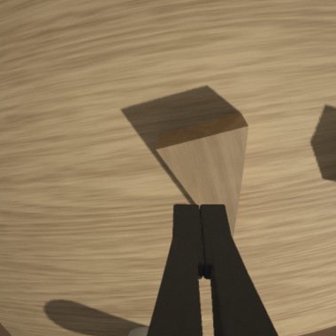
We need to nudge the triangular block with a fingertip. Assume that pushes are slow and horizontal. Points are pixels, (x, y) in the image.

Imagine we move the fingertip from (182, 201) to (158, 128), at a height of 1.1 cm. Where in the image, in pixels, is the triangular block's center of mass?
(212, 172)

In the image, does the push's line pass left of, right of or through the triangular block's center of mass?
Left of it

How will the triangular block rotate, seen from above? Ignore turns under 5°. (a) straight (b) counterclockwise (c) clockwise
c
